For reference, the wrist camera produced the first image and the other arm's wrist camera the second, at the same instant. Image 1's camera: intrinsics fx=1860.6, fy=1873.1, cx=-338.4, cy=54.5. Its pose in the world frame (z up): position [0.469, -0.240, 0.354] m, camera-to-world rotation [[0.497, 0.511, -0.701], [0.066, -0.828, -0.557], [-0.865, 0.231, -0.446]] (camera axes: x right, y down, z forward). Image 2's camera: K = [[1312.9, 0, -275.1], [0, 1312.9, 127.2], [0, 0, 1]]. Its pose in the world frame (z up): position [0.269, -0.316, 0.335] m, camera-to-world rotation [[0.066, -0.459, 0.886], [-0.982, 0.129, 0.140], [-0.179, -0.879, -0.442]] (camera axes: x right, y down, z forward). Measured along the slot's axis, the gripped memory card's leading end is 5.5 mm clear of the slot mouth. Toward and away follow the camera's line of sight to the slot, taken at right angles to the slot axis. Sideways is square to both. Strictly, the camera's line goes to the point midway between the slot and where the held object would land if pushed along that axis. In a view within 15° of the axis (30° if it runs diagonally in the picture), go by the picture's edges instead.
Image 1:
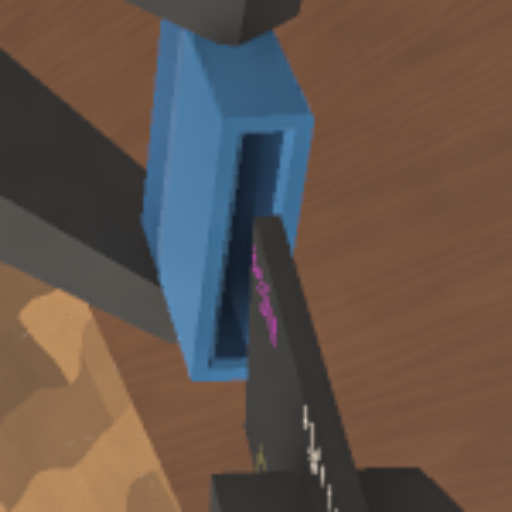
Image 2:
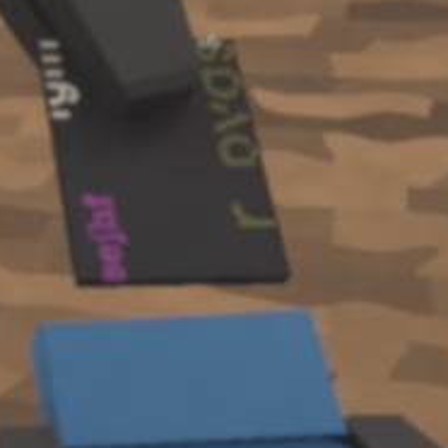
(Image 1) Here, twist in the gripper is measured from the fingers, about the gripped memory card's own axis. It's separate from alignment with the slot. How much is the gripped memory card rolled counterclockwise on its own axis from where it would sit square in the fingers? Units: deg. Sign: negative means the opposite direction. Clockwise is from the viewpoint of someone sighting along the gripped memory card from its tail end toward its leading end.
+4

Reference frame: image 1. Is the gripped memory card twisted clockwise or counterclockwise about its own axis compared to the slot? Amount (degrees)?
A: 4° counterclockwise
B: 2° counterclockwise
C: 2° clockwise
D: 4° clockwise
A

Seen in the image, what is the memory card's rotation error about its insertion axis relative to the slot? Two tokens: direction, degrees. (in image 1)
anticlockwise 4

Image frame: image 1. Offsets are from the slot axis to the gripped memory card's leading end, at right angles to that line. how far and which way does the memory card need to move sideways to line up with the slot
1.1 mm right

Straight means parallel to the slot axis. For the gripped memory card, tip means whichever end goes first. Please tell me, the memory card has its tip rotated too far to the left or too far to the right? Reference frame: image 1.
Too far to the right.

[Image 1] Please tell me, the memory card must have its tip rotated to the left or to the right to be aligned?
To the left.

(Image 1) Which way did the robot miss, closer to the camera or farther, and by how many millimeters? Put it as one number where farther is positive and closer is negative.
+2.8 mm

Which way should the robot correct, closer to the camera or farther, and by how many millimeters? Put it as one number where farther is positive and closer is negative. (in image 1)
-2.8 mm
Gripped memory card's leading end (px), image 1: [261, 324]
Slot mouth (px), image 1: [249, 254]
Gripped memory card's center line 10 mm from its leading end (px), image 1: [284, 410]
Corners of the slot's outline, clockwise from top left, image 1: [245, 137], [286, 135], [252, 362], [215, 364]
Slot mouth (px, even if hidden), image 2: [167, 330]
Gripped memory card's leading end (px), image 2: [183, 283]
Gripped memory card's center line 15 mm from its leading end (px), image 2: [158, 164]
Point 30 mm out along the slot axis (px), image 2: [114, 103]
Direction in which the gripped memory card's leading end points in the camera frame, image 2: [0.03, 0.88, -0.48]
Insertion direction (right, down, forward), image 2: [0.03, 0.84, -0.54]
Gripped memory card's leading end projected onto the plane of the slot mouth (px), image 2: [194, 328]
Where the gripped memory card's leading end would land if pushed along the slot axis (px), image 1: [245, 281]

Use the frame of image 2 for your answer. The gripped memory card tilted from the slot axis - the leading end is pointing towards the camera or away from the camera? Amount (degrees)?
3° away

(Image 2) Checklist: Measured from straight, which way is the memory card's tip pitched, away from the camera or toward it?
The tip is pitched 3° away from the camera.
